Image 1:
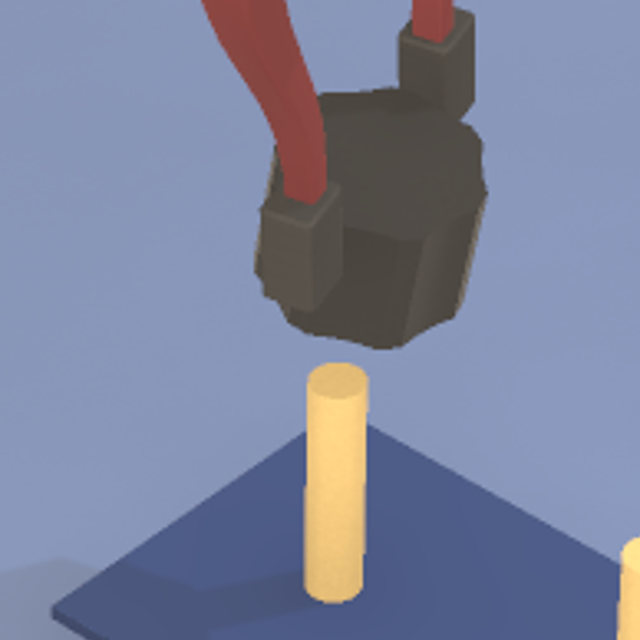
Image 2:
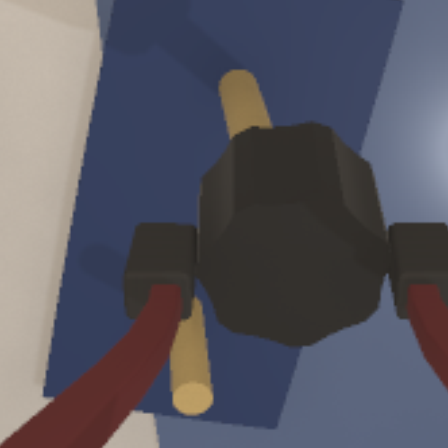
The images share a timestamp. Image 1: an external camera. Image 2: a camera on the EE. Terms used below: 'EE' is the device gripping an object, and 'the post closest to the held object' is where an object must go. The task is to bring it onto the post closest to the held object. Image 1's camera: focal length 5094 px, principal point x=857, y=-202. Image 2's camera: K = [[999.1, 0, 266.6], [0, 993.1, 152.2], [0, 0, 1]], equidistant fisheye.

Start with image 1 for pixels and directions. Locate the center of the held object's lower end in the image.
x=360, y=272

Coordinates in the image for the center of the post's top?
x=337, y=380

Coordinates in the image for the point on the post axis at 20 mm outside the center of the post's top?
x=340, y=254

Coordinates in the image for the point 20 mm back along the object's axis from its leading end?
x=383, y=161

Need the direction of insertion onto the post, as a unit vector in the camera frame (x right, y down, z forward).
[-0.07, 0.85, 0.52]

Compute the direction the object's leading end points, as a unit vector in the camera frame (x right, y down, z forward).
[-0.20, 0.75, 0.63]

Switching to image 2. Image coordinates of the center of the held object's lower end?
x=287, y=193

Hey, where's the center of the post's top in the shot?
x=256, y=149

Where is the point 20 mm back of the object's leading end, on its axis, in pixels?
x=295, y=276

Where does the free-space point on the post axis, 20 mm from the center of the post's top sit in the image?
x=270, y=199

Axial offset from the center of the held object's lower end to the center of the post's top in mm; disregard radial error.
16 mm

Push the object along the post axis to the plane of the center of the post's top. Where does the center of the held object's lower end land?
x=275, y=156

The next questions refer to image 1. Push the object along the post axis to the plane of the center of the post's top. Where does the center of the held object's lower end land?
x=358, y=369

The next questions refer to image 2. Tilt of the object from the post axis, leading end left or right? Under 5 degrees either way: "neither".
right

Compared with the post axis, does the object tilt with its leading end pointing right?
yes

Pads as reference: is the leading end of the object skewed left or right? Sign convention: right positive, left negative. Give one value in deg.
-2.0

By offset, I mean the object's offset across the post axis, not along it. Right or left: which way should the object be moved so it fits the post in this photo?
left

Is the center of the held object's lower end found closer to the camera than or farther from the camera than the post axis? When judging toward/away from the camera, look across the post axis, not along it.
farther

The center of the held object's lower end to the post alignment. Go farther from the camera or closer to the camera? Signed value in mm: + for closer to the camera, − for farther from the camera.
2

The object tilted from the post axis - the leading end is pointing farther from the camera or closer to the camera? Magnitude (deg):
closer, 9.0 degrees

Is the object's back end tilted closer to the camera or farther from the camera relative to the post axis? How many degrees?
farther, 9.0 degrees

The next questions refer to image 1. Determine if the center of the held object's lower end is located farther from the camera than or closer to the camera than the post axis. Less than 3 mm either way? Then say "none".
none

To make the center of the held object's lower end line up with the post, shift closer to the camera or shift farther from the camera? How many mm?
closer, 2 mm
